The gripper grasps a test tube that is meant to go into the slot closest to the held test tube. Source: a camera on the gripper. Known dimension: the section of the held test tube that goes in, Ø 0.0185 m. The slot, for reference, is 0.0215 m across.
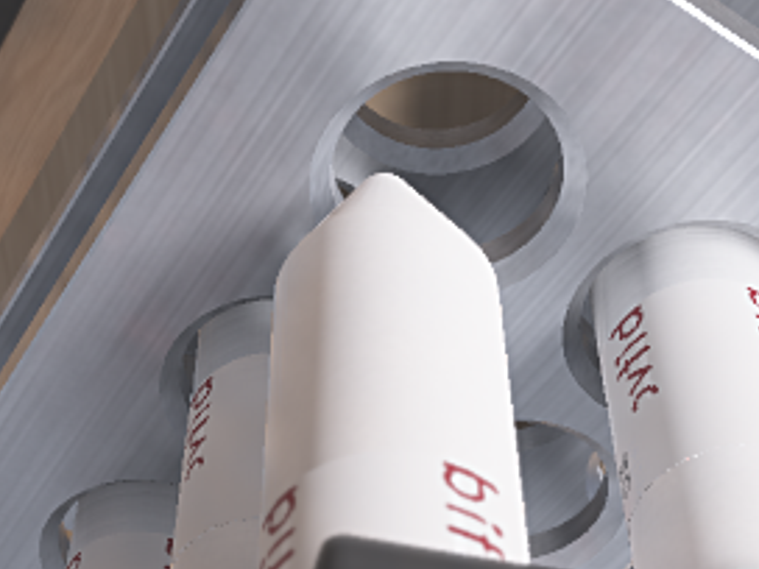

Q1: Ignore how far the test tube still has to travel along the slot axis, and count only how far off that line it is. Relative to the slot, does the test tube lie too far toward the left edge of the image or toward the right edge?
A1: It lies too far toward the left edge.
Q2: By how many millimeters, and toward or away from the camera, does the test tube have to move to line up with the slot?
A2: 1.3 mm away from the camera.
